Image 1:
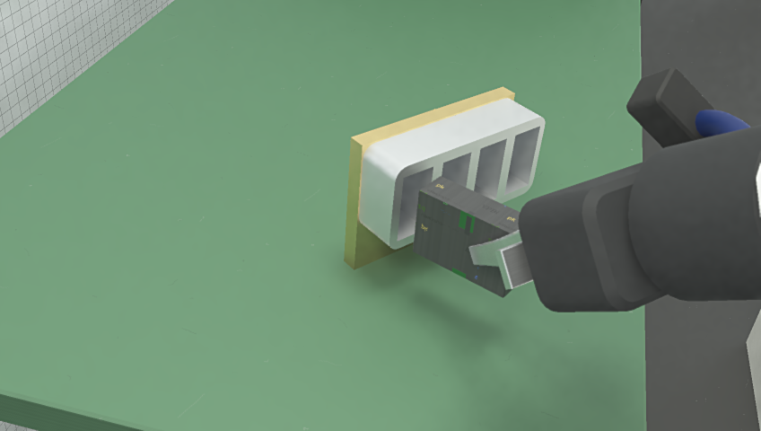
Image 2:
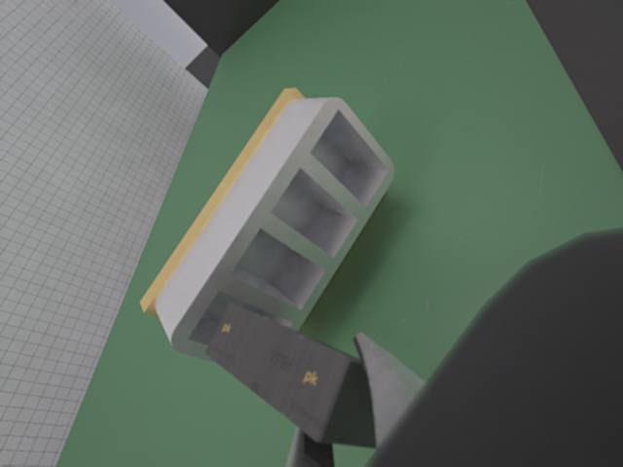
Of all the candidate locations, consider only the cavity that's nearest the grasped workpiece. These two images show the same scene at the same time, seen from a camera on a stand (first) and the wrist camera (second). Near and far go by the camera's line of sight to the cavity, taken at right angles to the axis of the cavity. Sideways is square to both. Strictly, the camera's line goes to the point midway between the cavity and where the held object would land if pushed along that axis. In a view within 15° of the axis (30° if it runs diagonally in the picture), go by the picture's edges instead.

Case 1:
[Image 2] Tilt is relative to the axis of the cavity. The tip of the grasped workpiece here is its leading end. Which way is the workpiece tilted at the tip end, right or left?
Left
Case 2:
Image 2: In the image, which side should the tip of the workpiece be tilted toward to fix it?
Right
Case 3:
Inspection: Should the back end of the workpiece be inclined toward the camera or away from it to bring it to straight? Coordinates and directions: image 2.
The back end should be inclined 6° away from the camera.
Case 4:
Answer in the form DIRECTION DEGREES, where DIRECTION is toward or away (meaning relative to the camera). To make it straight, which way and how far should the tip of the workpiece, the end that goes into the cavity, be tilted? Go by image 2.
toward 6
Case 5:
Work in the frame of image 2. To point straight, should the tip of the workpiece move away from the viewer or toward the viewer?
toward
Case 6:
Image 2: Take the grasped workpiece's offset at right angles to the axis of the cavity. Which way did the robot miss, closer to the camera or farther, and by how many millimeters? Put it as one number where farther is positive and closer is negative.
+1.3 mm
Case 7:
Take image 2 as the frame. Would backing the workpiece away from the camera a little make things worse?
Yes
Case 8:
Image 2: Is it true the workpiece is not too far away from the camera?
No
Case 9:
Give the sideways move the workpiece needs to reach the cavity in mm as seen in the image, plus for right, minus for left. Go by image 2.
-1.2 mm
